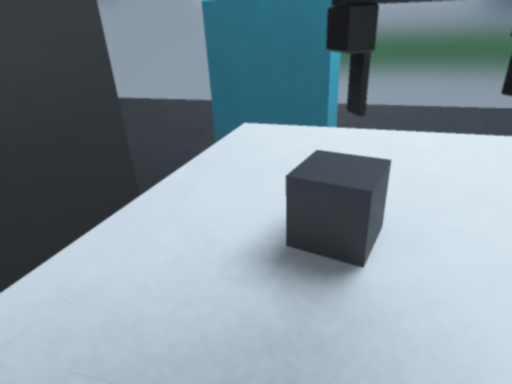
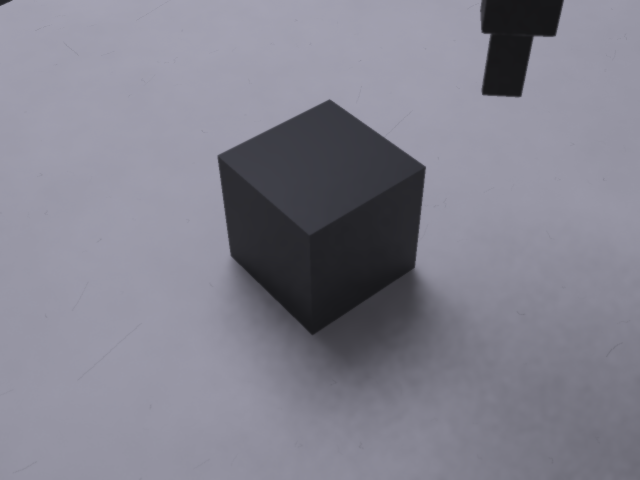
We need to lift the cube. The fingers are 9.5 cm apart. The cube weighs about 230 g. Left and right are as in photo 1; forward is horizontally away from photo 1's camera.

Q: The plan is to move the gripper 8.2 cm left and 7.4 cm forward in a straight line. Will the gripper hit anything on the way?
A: No.
